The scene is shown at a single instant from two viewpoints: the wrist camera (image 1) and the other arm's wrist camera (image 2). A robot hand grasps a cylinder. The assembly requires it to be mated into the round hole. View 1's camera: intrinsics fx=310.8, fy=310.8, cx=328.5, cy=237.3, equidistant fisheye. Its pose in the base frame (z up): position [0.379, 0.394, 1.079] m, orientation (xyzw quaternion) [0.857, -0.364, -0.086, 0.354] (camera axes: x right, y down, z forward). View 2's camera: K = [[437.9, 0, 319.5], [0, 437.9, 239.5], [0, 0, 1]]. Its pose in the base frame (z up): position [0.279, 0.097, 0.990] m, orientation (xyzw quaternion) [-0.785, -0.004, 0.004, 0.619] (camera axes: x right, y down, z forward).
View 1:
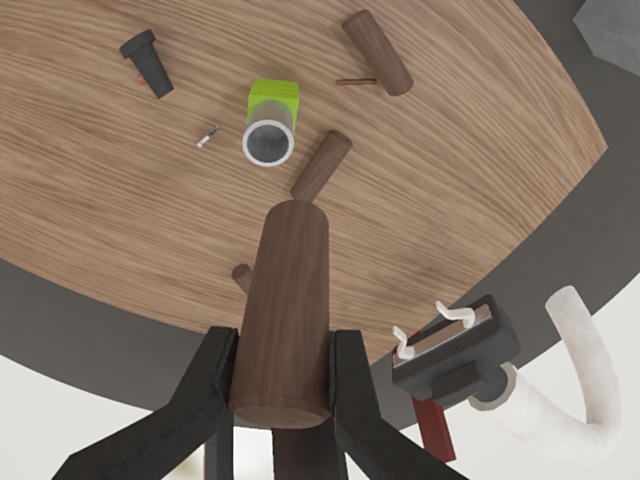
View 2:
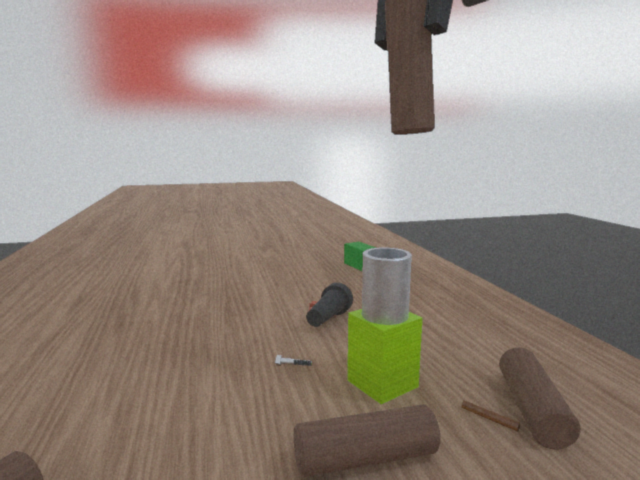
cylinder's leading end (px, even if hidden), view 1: x=297, y=223
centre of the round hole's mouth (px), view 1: x=267, y=144
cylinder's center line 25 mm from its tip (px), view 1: x=291, y=275
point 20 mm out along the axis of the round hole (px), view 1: x=265, y=161
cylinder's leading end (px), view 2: x=413, y=133
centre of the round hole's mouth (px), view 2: x=387, y=253
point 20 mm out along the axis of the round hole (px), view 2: x=388, y=220
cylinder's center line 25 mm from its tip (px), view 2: x=411, y=85
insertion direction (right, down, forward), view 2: [0.00, 0.97, 0.23]
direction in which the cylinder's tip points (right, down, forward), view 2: [0.07, 0.99, 0.15]
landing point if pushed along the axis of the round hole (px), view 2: x=407, y=257
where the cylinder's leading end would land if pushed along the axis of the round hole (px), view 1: x=293, y=142

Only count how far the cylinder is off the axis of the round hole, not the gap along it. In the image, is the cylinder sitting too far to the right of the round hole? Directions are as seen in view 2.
Yes

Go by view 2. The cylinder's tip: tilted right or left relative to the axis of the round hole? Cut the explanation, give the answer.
right

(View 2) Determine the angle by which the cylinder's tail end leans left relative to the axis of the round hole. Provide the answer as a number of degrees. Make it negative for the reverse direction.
+4.9

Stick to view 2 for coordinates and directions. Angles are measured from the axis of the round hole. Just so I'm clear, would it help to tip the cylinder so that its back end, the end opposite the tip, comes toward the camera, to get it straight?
Yes

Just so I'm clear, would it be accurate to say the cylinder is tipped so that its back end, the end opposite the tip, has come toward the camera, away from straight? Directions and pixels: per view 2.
No

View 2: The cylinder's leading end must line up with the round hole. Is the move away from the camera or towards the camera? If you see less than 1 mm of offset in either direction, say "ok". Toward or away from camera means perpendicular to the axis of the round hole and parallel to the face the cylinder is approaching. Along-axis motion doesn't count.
away

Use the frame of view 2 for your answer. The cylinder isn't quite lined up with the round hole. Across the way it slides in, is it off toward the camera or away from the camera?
toward

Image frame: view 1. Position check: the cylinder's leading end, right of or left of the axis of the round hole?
right
